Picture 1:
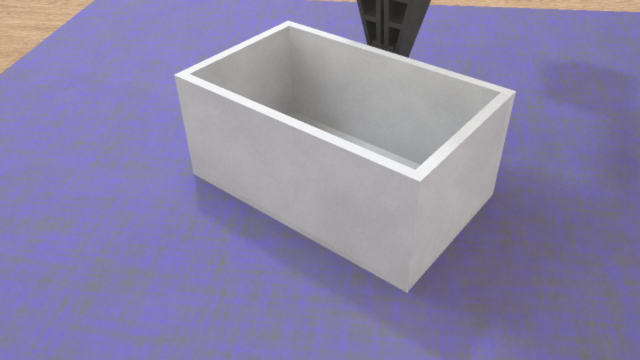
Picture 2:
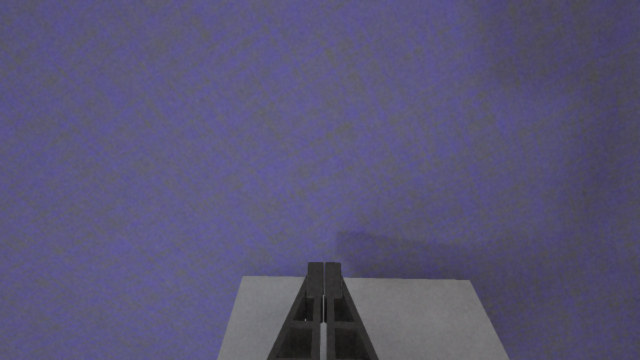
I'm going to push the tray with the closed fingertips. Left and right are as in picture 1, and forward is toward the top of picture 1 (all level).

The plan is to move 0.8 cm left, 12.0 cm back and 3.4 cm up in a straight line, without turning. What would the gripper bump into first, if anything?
The tray
